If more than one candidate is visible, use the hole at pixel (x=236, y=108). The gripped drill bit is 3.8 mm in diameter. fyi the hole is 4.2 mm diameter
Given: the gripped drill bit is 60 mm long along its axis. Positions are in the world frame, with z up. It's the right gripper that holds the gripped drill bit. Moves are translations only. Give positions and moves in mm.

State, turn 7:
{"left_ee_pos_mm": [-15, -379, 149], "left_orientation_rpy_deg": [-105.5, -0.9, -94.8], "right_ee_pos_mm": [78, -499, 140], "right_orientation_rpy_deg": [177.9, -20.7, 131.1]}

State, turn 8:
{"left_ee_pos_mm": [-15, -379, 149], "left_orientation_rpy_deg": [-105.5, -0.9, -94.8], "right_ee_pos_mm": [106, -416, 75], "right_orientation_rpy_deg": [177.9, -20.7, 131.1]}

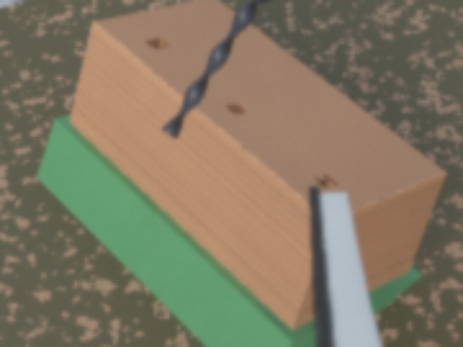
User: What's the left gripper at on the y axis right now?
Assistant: -379
